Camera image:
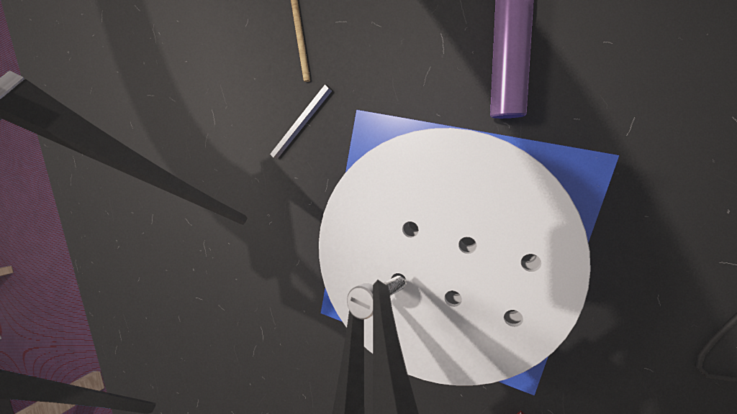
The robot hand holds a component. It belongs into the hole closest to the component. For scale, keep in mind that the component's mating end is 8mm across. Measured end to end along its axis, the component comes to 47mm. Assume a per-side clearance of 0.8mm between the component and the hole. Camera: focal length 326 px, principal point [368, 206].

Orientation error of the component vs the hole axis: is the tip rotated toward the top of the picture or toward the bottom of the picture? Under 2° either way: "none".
Down

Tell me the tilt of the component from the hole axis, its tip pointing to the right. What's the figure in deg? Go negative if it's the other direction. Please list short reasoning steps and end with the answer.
Tip at [399, 282]
30 mm back along its center line: [376, 294]
If it were straight, that would be at [385, 304]
The difference has a component of 9.0 px to the left
At about 1.94 px/mm, that's 9.0 / 1.94 = 4.6 mm
Its back end leans asin(4.6 / 30) = 9° that way, so its tip points to the right
Answer: 9
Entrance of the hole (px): [398, 280]
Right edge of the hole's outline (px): [406, 281]
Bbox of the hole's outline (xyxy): [390, 273, 406, 288]
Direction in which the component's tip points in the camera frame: [0.47, 0.01, 0.88]
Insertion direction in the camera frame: [0.33, -0.14, 0.93]
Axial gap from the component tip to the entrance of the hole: 0.9 mm
